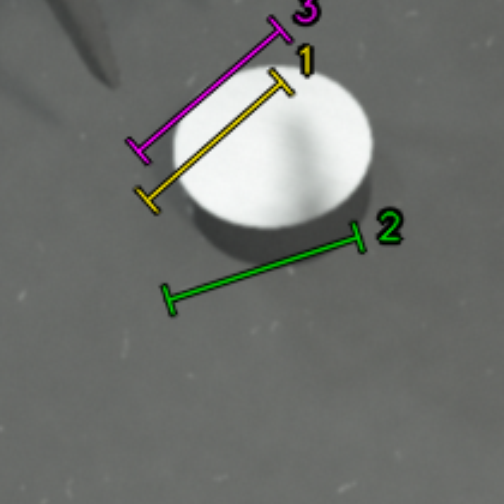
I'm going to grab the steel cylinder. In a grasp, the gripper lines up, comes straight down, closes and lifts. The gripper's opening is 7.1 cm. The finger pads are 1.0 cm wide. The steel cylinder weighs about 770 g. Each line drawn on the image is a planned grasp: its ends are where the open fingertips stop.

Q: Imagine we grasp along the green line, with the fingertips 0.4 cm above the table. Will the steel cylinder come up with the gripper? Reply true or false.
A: false
